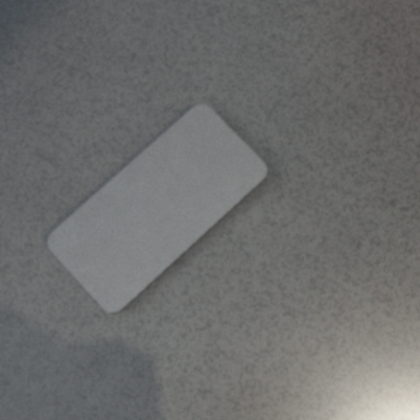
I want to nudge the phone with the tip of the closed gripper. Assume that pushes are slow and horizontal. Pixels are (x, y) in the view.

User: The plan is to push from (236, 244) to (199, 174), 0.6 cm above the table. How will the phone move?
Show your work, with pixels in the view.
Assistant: In the view, it goes mostly up.
The center of mass is at (158, 207).
The push's line passes right of the center of mass.
Pushing up, right of the center of mass, turns it counterclockwise.
Answer: It slides, and turns counterclockwise by about 30° (seen from above).
